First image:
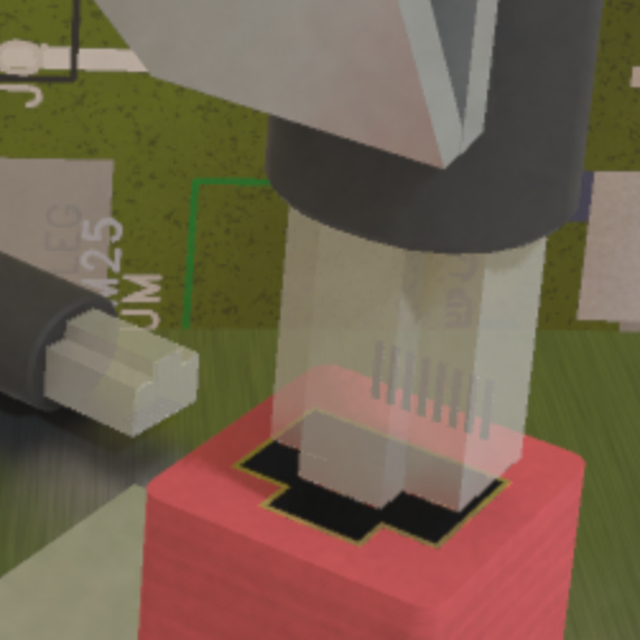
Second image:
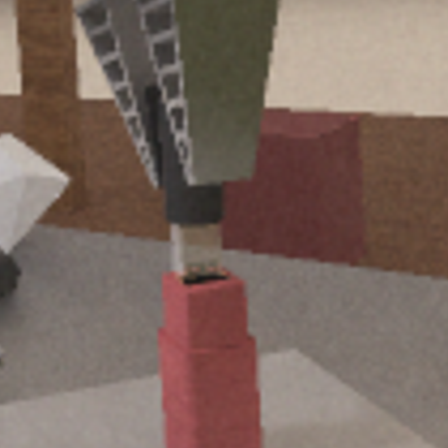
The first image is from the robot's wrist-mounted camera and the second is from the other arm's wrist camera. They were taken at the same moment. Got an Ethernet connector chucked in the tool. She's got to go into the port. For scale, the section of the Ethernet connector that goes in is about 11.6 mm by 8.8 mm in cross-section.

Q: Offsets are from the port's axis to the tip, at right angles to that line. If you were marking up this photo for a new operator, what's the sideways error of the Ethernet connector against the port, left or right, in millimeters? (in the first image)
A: Right, 1 mm
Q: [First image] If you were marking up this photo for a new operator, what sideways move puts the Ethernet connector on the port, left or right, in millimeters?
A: Left, 1 mm
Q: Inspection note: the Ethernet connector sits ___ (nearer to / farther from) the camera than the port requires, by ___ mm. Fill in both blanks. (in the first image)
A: Nearer to, 1 mm
